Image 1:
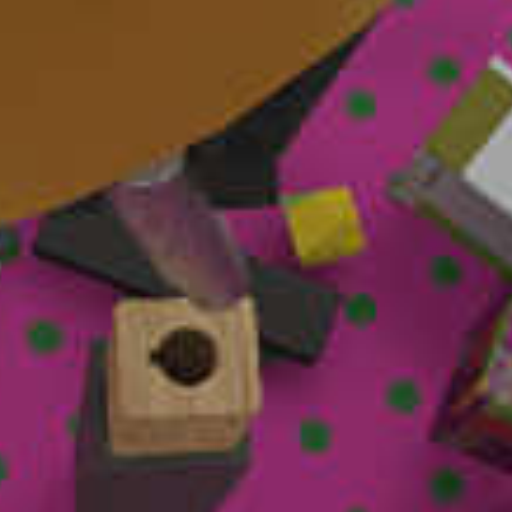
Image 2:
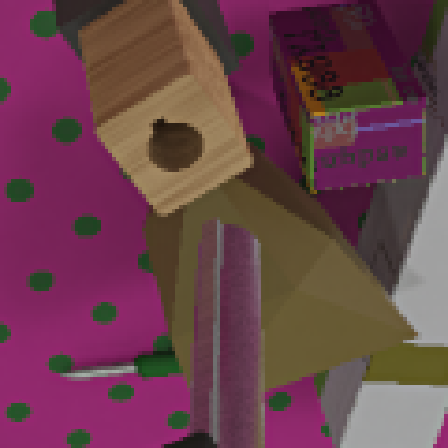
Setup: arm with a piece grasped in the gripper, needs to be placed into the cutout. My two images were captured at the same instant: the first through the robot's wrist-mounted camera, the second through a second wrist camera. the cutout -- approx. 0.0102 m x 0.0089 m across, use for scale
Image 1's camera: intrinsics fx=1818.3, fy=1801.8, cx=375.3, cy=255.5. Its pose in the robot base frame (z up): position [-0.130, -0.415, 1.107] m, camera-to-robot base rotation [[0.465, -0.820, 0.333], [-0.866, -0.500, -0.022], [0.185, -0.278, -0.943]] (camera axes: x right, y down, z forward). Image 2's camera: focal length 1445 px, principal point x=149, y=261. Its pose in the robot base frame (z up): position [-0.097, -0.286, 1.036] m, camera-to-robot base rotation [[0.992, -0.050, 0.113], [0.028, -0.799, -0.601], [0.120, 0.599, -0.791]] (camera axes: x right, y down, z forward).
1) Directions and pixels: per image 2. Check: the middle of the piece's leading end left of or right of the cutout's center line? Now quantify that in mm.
Right, 3.7 mm
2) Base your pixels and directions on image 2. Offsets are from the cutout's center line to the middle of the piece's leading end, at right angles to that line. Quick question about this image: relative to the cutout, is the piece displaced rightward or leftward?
It's displaced rightward.
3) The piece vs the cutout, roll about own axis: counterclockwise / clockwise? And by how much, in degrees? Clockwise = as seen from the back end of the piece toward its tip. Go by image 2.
Clockwise, 2.4°
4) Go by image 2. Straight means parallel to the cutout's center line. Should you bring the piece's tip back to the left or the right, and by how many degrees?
The left, 8.1°
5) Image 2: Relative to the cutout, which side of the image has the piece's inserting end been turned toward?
Right
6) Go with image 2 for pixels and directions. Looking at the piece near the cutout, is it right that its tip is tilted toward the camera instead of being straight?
No
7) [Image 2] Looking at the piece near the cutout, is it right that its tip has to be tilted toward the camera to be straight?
Yes
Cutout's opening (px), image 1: x=188, y=356
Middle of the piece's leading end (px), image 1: x=215, y=281
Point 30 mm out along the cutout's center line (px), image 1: x=208, y=304
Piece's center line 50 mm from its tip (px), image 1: x=173, y=199
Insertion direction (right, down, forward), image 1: [-0.18, 0.28, 0.94]
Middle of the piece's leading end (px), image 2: x=229, y=251
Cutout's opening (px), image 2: x=175, y=147
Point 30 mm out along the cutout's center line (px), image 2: x=204, y=264
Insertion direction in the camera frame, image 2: [-0.12, -0.60, 0.79]
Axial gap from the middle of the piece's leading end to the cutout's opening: 28.5 mm
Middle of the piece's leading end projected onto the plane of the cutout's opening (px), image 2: x=198, y=141
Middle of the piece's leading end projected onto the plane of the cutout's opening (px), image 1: x=195, y=332
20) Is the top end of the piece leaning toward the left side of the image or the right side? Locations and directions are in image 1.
Left side
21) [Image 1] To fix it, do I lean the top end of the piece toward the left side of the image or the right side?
Right side
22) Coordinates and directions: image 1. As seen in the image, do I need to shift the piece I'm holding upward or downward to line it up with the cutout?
downward
